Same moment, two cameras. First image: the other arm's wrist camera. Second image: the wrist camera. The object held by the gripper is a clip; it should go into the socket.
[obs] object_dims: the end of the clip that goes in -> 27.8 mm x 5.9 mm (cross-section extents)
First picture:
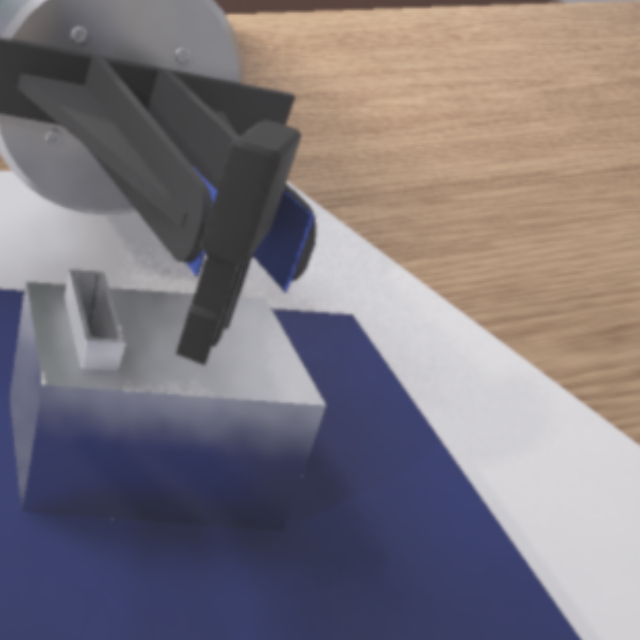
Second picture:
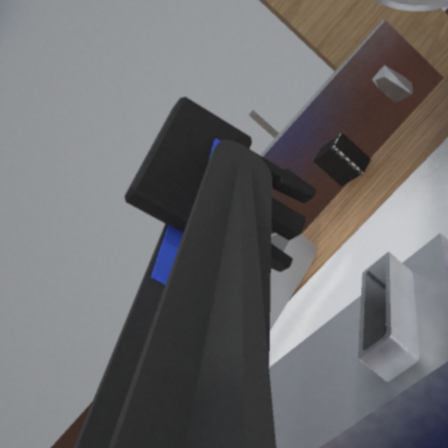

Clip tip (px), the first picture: [203, 339]
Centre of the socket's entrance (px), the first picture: [95, 303]
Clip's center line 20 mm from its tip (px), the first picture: [232, 250]
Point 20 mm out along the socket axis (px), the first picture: [108, 232]
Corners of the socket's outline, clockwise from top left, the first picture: [74, 271], [100, 273], [119, 339], [90, 337]
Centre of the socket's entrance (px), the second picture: [375, 300]
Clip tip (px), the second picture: [298, 229]
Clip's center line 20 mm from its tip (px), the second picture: [236, 193]
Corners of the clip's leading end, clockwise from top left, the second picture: [306, 196], [317, 188], [290, 267], [279, 272]
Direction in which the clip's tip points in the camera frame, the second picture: [0.82, 0.50, 0.28]
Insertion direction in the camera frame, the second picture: [0.74, 0.65, 0.20]
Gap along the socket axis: 14 mm
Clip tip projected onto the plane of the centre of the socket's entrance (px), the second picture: [335, 261]
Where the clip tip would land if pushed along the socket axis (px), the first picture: [190, 392]

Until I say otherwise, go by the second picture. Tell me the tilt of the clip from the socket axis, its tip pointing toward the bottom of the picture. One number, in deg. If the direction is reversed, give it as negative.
-10

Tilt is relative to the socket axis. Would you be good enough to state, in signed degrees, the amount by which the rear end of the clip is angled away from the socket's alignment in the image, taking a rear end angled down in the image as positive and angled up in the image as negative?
+10°

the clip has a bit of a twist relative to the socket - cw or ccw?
cw

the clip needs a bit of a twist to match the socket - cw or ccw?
ccw

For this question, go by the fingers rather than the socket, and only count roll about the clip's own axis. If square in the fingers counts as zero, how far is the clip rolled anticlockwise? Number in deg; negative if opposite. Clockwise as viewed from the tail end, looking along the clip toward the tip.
-29

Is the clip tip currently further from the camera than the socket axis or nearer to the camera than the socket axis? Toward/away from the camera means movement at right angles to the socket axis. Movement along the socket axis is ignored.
Further

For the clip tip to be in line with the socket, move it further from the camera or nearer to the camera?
Nearer

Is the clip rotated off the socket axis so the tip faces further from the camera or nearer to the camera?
Further

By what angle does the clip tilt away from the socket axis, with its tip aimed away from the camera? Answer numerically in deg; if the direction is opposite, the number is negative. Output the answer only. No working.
+4

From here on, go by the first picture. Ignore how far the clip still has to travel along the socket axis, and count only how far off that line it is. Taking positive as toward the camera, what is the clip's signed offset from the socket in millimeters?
+26 mm

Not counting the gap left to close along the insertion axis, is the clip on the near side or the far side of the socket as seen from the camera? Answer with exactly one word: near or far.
near
